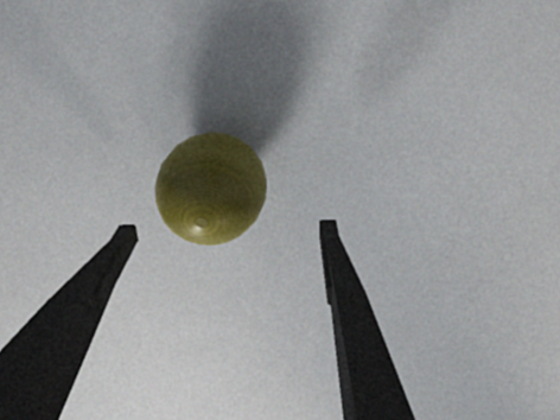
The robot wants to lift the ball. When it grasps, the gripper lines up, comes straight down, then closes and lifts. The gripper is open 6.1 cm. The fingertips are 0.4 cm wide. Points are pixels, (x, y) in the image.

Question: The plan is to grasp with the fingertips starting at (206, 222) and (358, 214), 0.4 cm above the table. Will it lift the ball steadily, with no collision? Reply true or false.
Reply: false
